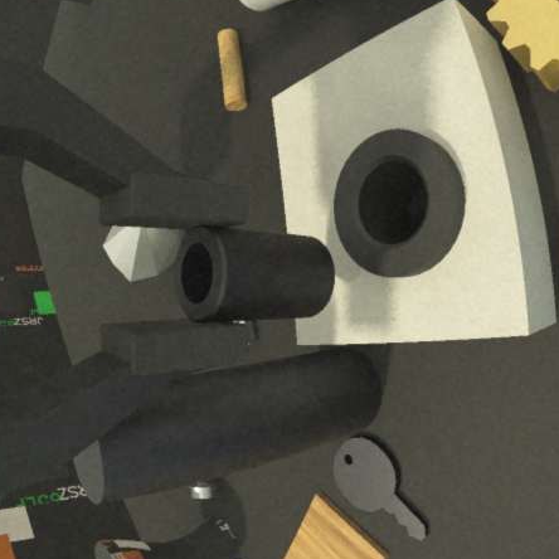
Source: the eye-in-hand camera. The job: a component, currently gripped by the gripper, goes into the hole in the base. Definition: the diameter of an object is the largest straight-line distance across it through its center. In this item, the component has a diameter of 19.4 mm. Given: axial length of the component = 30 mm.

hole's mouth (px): (388, 201)
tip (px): (304, 276)
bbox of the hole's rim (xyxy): [355, 160, 424, 244]
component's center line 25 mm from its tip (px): (215, 274)
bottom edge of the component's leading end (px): (300, 317)
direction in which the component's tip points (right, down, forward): [0.82, 0.02, 0.58]
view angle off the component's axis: 45.1°
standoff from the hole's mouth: 11.7 mm
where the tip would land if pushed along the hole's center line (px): (336, 276)
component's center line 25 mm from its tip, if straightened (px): (215, 277)
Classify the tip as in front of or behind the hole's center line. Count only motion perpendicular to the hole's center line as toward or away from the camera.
behind
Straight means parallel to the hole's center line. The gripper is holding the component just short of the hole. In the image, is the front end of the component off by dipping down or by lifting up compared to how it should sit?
down
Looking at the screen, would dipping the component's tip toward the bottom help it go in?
No
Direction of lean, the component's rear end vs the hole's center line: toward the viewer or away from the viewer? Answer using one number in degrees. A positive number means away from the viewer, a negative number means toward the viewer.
0.5
